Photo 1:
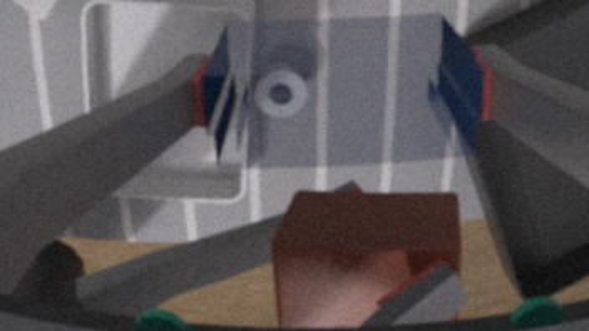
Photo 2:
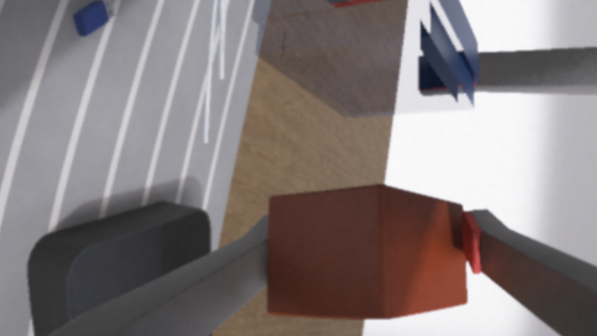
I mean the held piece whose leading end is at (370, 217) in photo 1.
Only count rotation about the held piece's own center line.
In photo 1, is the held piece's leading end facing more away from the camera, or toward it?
toward

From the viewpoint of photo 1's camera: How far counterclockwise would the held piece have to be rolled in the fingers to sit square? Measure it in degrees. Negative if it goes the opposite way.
+29.7

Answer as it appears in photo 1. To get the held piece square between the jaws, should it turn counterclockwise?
yes
